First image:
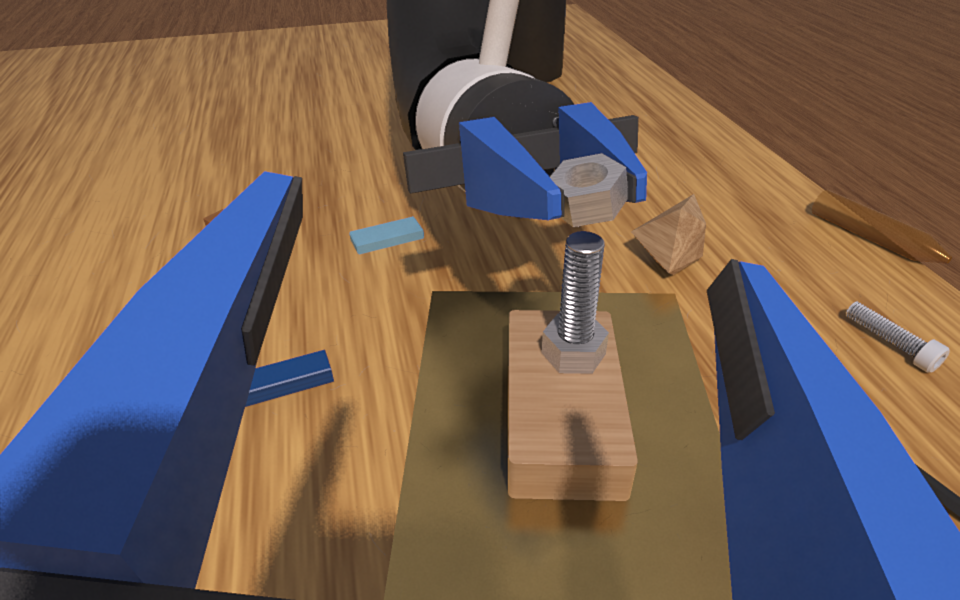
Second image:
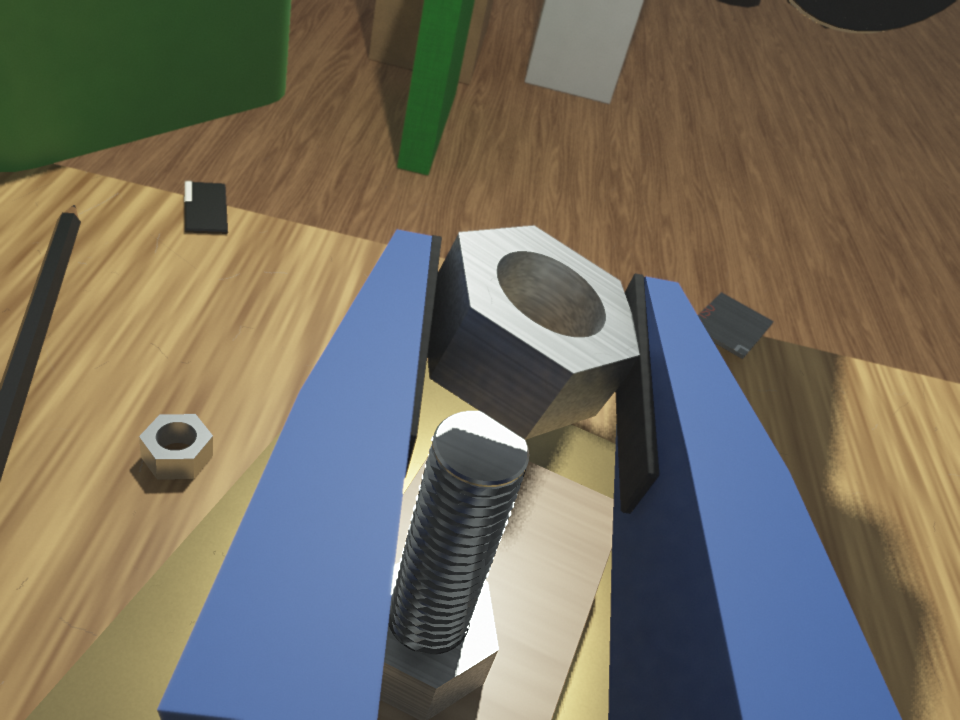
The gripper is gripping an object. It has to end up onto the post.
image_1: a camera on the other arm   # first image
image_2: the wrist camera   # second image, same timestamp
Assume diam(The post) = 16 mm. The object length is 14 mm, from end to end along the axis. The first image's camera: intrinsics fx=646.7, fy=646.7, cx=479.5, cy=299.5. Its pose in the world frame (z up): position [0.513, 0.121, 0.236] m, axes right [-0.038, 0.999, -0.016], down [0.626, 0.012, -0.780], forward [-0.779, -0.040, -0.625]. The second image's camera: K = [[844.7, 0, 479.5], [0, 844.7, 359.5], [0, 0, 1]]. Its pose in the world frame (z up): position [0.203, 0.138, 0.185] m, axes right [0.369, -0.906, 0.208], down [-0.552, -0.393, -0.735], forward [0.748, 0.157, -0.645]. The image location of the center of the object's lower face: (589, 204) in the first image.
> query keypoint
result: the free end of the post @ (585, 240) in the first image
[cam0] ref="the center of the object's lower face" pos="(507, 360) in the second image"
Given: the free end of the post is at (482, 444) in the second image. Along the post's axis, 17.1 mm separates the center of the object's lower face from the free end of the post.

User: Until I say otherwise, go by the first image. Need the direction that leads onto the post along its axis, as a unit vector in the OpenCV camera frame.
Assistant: [0.02, 0.78, 0.63]
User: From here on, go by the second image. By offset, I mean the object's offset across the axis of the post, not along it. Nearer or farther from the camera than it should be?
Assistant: farther
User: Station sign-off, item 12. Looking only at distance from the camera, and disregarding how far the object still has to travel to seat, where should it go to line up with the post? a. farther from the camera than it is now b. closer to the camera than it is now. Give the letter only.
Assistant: b
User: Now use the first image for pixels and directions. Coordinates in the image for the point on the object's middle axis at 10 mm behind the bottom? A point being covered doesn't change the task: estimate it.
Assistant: (586, 182)
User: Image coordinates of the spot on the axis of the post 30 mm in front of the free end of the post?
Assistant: (592, 173)
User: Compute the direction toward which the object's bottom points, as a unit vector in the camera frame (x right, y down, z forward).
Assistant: [0.23, 0.73, 0.65]
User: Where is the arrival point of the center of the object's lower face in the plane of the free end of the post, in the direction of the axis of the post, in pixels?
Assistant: (586, 241)
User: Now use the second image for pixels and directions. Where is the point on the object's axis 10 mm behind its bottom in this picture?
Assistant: (539, 311)
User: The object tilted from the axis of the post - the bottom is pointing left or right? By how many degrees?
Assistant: Left, 12.6°
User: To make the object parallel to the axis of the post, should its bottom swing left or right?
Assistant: Right
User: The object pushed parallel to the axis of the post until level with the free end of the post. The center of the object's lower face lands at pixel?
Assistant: (482, 441)
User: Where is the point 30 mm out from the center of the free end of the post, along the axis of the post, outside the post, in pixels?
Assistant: (529, 293)
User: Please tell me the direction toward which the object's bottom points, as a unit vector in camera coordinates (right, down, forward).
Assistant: [-0.42, 0.67, 0.62]
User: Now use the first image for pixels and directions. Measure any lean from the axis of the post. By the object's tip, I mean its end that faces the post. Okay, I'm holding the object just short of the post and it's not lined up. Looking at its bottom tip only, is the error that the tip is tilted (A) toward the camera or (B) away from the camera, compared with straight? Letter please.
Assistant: B
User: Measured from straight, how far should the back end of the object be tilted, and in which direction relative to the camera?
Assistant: 5.3°, away from the camera
